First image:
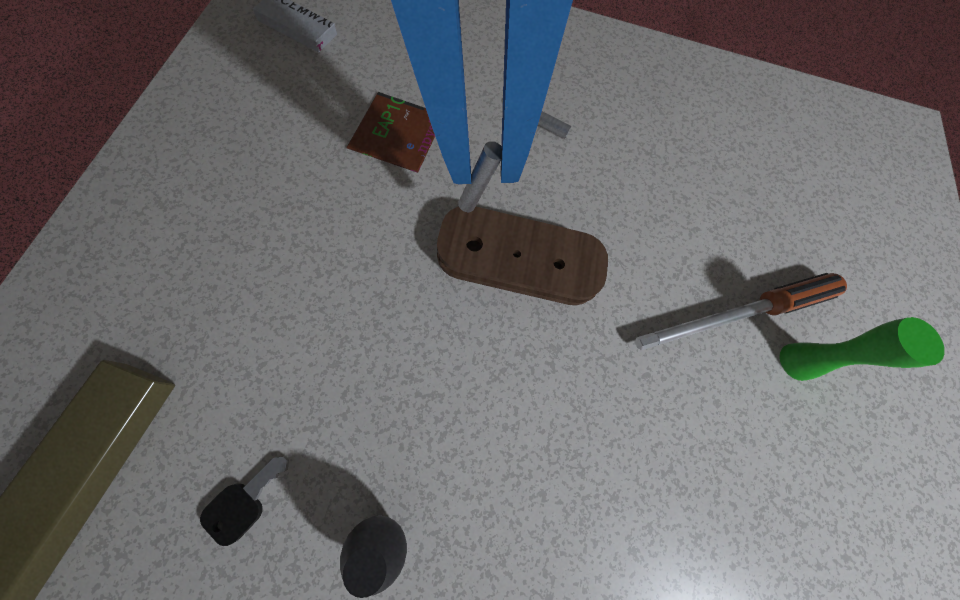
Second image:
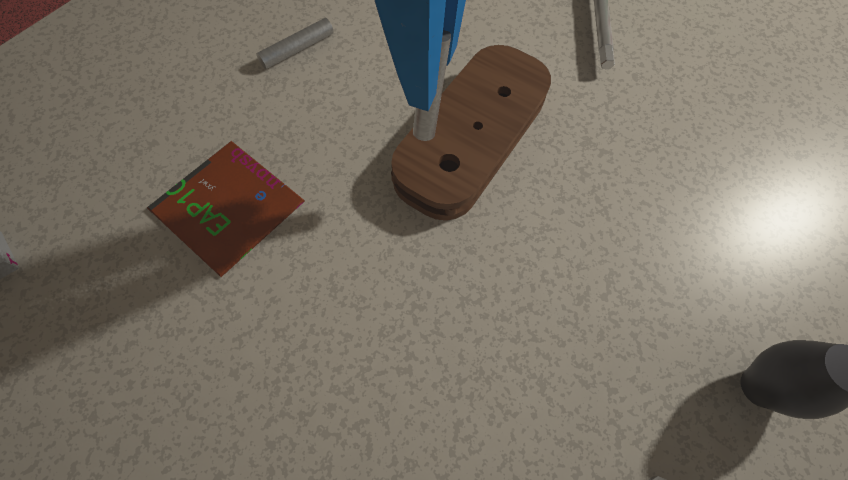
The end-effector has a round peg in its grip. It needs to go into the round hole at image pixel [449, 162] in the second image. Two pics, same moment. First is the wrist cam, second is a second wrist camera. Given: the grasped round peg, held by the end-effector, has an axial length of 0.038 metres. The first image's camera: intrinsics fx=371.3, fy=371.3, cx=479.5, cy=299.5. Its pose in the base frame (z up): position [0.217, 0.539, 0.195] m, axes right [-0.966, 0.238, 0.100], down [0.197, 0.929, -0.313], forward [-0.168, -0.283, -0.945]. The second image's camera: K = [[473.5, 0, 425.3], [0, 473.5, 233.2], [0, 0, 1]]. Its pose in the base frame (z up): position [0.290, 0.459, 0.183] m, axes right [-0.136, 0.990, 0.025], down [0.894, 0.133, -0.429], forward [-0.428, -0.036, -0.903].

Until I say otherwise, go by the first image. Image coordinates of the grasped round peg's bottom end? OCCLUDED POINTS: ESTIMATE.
[466, 204]
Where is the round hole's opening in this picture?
[474, 243]
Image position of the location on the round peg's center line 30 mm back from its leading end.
[487, 164]
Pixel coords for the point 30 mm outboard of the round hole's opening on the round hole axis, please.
[480, 212]
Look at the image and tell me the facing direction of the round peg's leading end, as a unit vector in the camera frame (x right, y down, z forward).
[-0.30, 0.29, 0.91]
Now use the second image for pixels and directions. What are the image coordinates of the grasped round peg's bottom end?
[423, 133]
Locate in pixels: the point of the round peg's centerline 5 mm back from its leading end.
[425, 122]
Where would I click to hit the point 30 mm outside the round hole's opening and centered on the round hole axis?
[455, 113]
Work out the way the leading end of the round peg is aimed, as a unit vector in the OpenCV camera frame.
[-0.11, 0.58, 0.80]
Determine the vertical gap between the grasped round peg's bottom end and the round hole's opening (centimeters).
2.1 cm
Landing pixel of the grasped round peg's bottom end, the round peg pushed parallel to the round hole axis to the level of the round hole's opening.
[422, 165]
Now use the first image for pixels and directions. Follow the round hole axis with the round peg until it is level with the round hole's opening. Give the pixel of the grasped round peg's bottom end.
[464, 227]
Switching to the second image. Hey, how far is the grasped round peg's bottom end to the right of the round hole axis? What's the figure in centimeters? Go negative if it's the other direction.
-1.0
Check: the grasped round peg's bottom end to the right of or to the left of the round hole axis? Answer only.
Left
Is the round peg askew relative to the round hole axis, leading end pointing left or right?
Left
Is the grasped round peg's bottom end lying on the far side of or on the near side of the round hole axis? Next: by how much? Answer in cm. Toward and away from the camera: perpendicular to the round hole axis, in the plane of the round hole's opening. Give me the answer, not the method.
Near side, 0.3 cm
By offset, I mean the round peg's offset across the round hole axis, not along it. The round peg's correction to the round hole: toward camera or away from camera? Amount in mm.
Away from camera, 3 mm.
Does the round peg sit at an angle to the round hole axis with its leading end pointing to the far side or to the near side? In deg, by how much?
Near side, 10.9 deg
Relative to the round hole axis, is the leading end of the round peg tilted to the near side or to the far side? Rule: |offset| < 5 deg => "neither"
Near side
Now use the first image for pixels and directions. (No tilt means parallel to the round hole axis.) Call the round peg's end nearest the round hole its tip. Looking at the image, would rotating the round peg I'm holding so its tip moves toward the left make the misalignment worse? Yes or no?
Yes
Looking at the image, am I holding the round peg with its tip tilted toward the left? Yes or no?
Yes
